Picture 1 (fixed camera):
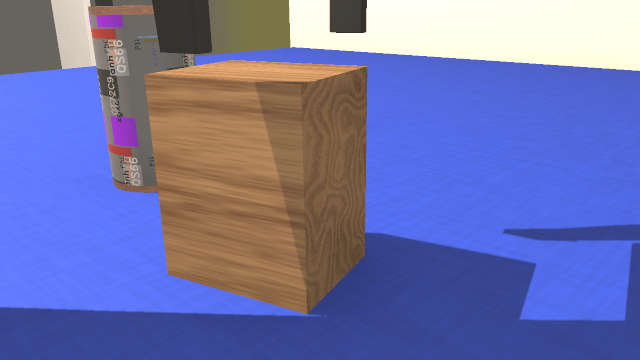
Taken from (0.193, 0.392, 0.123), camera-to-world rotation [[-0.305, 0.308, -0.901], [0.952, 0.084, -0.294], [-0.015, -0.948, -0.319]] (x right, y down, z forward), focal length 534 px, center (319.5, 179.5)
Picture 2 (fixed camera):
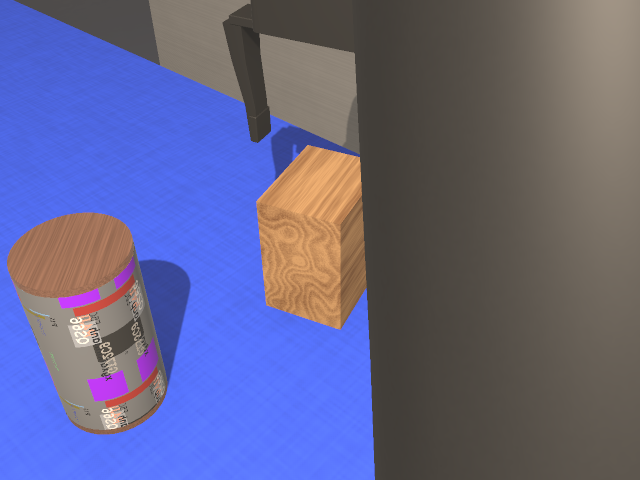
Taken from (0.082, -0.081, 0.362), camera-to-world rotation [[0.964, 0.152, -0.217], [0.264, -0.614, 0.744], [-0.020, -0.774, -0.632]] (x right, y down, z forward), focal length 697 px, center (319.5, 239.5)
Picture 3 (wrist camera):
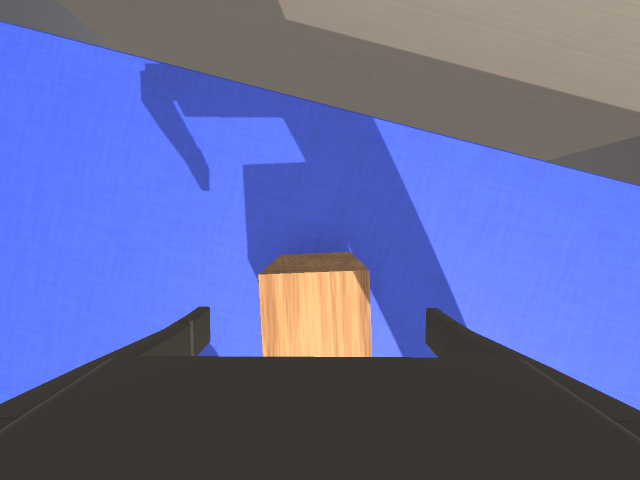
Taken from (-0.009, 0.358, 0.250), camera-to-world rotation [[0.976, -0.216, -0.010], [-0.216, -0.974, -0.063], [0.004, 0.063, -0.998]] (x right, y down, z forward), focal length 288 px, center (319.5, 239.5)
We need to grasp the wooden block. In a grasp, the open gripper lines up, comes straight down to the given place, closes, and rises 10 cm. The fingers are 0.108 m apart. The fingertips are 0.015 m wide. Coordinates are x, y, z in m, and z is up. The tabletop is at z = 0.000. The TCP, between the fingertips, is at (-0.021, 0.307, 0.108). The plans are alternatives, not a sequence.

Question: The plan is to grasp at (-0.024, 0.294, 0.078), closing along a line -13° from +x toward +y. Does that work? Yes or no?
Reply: Yes

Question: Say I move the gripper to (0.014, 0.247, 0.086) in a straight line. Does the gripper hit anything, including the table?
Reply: Yes.

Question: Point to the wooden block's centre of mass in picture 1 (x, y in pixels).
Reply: (264, 173)
